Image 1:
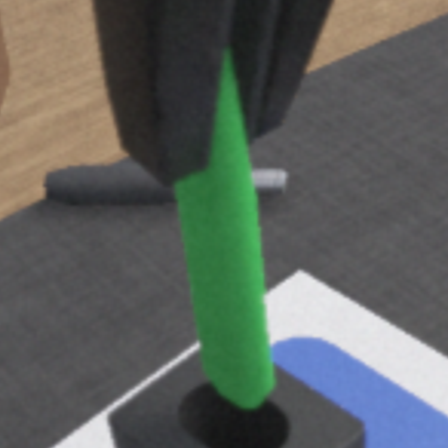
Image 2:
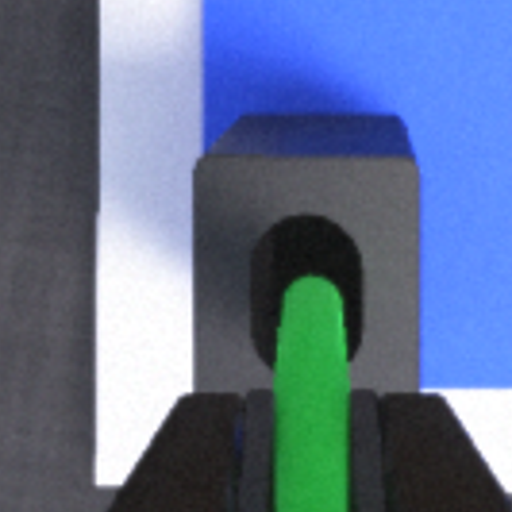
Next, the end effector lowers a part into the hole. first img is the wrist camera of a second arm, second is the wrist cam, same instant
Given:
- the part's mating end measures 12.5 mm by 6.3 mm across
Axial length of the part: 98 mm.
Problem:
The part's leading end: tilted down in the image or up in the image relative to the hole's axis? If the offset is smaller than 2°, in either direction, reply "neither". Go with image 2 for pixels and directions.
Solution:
Down
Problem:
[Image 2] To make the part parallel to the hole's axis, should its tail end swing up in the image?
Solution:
No
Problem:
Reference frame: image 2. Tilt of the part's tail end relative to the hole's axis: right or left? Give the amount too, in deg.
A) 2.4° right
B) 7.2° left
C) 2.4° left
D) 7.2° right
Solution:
A
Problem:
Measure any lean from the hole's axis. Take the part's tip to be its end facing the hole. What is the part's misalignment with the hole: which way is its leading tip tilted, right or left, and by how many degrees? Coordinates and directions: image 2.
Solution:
Left, 2.4 degrees
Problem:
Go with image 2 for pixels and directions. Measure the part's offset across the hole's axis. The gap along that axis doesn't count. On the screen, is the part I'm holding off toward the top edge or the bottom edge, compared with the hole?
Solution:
bottom
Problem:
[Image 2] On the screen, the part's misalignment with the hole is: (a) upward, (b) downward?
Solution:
(b) downward
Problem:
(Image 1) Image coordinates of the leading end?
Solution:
[240, 394]
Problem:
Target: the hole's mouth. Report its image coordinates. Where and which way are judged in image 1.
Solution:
[233, 419]
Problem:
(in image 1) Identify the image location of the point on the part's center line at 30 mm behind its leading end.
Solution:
[219, 226]
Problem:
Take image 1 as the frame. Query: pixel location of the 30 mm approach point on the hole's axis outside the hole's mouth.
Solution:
[211, 269]
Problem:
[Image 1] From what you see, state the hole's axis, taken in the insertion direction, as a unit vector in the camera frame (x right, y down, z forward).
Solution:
[0.01, 0.67, 0.74]
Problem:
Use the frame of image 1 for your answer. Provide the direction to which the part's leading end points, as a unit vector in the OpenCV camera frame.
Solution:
[0.02, 0.72, 0.70]
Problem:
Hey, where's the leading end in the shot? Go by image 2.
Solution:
[311, 327]
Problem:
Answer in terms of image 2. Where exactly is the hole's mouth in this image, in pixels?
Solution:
[306, 298]
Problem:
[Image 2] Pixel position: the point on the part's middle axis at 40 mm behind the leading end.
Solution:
[311, 448]
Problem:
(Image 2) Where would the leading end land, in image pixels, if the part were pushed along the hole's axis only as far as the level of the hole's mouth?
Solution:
[313, 312]
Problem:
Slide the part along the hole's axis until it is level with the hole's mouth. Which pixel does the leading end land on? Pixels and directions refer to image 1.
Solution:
[244, 421]
